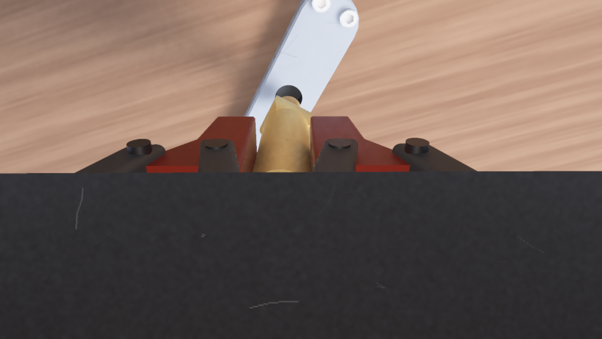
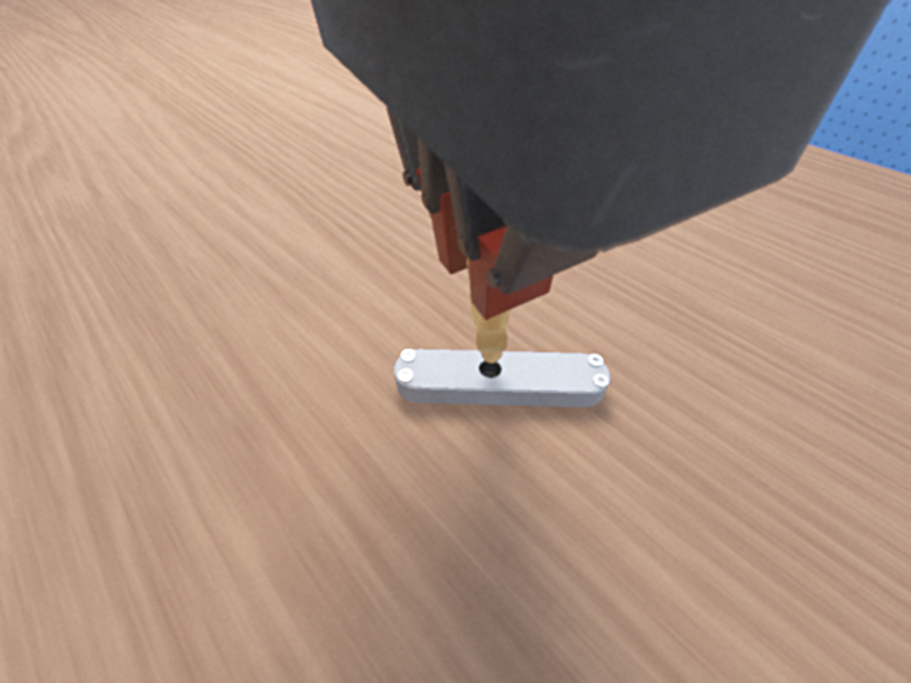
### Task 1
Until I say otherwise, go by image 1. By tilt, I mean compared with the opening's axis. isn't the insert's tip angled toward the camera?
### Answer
no
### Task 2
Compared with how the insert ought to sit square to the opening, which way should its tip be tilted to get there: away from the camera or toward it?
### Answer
Toward it
